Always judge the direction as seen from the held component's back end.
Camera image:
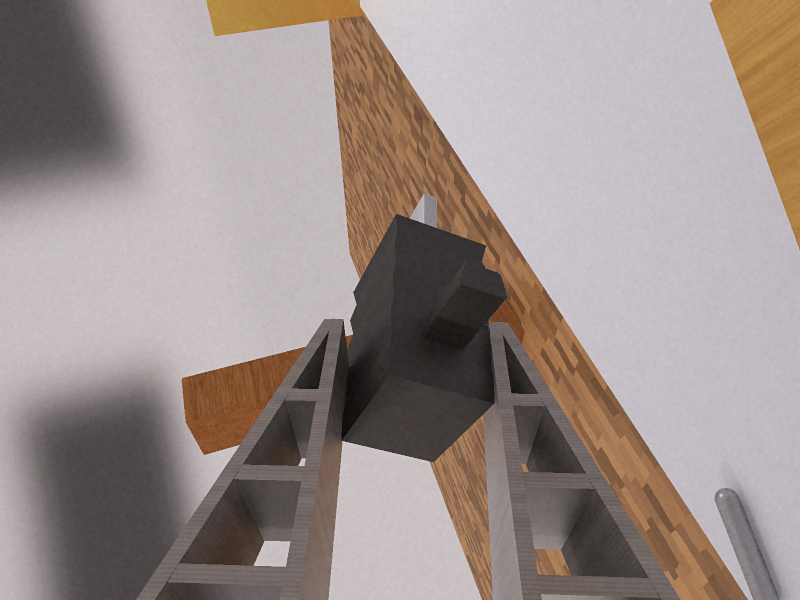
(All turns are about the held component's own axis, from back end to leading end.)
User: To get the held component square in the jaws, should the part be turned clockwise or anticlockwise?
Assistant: Anticlockwise
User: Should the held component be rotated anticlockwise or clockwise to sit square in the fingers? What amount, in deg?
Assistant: 24° anticlockwise
